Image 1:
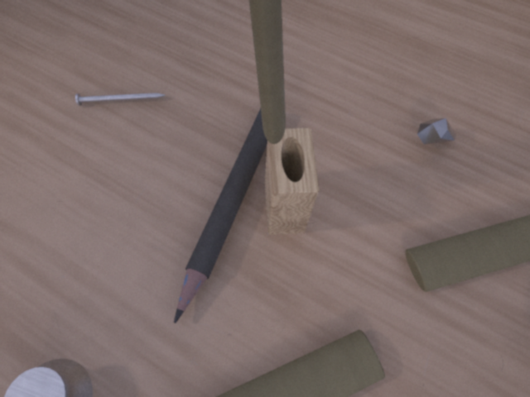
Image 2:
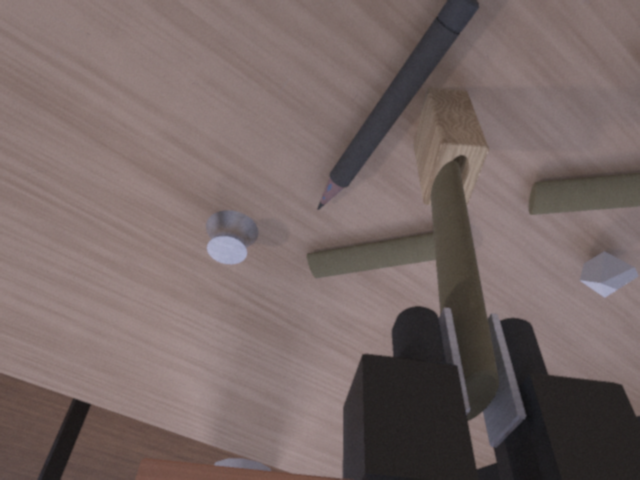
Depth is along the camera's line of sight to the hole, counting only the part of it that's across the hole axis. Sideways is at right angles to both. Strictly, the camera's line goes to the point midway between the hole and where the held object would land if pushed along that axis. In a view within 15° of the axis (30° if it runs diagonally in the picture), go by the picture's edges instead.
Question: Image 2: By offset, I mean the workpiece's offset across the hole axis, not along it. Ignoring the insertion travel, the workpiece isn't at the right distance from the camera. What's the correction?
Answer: Move it farther from the camera.
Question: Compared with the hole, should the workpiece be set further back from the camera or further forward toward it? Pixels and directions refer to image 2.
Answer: Further back
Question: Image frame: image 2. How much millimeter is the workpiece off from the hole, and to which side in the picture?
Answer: 4.1 mm to the left
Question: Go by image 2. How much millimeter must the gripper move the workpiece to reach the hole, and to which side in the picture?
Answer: 4.1 mm to the right
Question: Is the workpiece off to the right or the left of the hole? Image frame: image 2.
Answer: It's off to the left.
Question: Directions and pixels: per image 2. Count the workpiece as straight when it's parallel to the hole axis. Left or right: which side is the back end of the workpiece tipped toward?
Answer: Left
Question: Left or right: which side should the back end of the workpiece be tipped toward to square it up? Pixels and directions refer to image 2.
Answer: Right
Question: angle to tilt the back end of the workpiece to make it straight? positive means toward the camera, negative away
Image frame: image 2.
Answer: -7°
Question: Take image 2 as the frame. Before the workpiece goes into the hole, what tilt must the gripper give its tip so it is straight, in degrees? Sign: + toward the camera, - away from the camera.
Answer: +7°
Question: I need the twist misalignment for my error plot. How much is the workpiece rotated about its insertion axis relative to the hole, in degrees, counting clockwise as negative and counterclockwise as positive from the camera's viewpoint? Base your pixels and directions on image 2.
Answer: -3°
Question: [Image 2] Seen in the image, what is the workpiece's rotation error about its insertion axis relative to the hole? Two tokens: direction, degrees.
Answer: clockwise 3
